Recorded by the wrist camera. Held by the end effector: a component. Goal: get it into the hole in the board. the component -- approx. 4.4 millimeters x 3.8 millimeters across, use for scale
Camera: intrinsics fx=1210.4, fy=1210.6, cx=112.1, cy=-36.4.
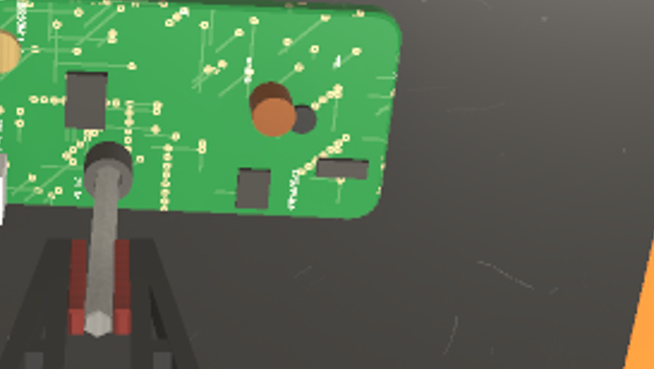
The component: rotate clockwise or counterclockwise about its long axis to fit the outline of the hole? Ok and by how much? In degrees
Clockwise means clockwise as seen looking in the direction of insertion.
0°
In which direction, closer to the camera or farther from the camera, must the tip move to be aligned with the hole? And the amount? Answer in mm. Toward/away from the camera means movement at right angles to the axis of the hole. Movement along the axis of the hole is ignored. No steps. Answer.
1.9 mm farther
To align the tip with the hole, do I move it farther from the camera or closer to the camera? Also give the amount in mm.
1.9 mm farther
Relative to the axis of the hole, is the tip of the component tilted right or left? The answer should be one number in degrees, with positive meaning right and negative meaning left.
1
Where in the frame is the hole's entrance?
(107, 180)
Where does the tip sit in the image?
(108, 175)
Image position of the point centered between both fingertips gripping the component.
(100, 249)
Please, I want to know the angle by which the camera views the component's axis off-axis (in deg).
30
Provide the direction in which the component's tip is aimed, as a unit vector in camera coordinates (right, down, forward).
[0.03, -0.34, 0.94]
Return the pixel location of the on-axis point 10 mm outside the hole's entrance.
(106, 212)
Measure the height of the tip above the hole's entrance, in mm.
1.6
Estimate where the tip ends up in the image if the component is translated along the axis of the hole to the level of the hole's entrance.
(108, 170)
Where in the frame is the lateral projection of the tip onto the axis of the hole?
(107, 185)
